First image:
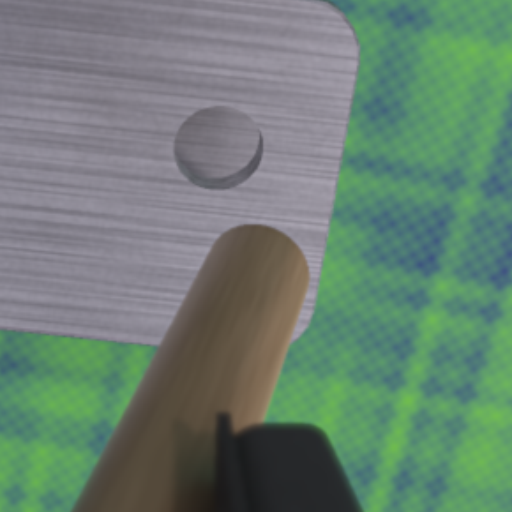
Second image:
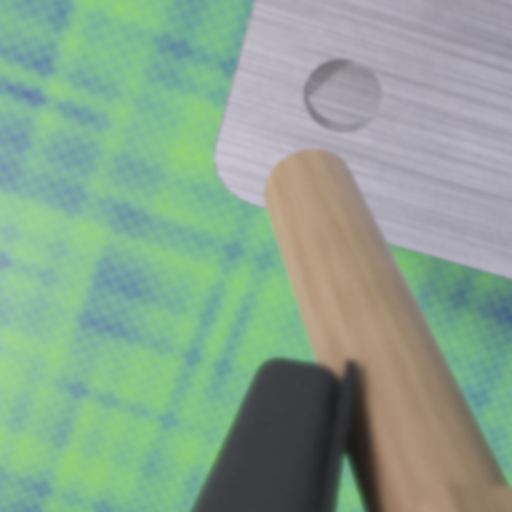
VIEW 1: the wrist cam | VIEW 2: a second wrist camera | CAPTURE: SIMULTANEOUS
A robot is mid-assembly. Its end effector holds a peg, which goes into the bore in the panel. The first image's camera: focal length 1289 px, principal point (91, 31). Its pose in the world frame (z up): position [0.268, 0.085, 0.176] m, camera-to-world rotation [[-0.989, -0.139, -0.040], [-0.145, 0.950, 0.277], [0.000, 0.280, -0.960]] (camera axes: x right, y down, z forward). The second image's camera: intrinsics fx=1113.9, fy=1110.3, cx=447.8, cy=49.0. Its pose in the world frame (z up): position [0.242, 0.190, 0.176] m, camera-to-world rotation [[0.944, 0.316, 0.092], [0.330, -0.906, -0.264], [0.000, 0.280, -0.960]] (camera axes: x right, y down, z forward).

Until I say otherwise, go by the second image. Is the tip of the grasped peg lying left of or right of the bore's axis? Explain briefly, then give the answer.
Tip at (309, 190), bore at (342, 96)
Gap along the axis ≈ 32.4 mm
Pushed straight in, it lands at (337, 95)
Its miss has a component of 5.1 px left
Scale that way ≈ 7.32 px/mm
Offset = 5.1 / 7.32 = 0.7 mm
Final answer: left

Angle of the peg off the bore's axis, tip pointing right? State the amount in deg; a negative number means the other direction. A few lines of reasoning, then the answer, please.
Tip at (309, 190)
30 mm back along its center line: (373, 347)
If it were straight, that would be at (266, 334)
The difference has a component of 107.6 px right
At about 11.89 px/mm, that's 107.6 / 11.89 = 9.0 mm
Its tail end leans asin(9.0 / 30) = 17° that way, so its tip points left
Final answer: -17

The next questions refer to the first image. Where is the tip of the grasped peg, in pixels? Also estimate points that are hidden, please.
(257, 272)

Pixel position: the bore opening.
(218, 148)

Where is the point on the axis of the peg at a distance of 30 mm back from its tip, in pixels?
(183, 443)

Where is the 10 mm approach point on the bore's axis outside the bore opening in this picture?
(226, 181)

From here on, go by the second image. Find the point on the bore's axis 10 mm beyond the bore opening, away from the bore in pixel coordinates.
(335, 121)

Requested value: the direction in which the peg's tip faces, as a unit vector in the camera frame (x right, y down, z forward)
[-0.29, -0.33, 0.90]

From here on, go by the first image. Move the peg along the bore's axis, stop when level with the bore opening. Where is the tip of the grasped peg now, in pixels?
(224, 148)
